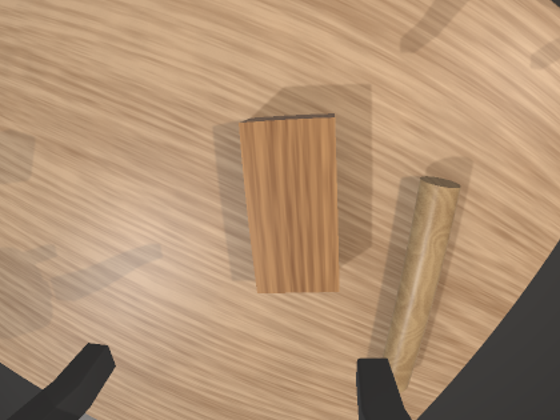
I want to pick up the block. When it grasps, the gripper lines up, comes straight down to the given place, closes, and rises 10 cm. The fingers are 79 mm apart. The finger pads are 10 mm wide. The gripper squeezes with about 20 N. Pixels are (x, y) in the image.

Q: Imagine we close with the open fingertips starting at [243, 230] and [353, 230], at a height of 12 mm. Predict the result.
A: It's held firmly, and lifts cleanly.
